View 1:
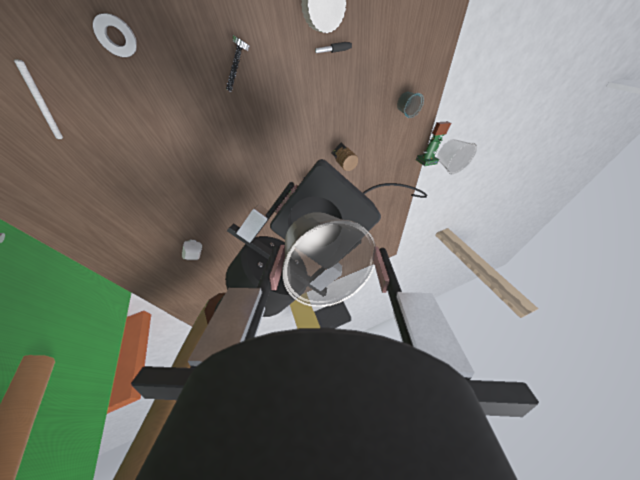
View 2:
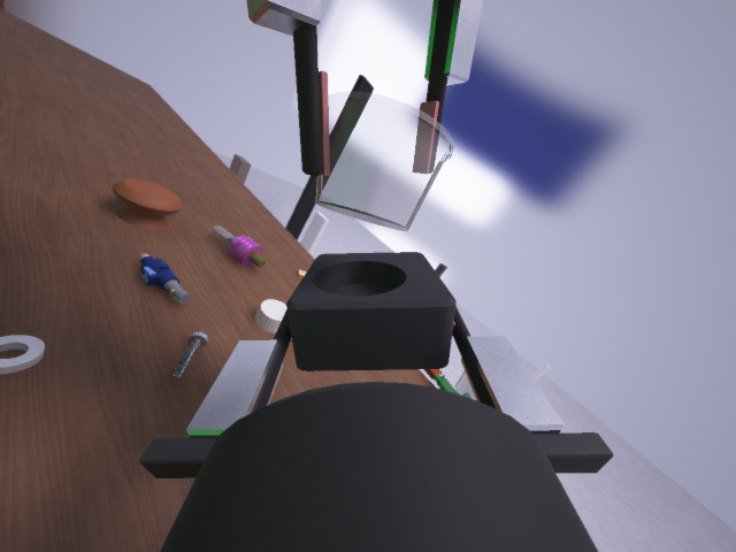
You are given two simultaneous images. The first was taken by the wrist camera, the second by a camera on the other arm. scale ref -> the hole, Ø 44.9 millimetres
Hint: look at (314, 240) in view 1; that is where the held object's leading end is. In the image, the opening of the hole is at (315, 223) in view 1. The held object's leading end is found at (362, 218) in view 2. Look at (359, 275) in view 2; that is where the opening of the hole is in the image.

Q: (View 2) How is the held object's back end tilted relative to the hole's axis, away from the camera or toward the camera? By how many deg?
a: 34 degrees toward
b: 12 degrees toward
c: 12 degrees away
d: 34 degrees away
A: c
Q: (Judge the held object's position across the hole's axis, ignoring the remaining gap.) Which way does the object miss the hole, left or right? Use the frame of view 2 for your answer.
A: right
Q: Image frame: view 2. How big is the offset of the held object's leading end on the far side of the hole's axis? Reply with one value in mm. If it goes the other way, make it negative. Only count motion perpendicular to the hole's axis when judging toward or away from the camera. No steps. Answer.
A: -0.9
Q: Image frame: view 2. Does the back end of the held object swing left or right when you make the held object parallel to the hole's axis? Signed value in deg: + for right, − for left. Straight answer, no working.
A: -18
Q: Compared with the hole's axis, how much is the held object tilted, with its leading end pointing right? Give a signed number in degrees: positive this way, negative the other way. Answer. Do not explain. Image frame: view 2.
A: -18
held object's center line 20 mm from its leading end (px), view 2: (375, 172)
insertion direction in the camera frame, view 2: [0.02, 0.93, 0.37]
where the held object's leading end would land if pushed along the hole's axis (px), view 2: (364, 276)
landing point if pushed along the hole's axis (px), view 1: (316, 225)
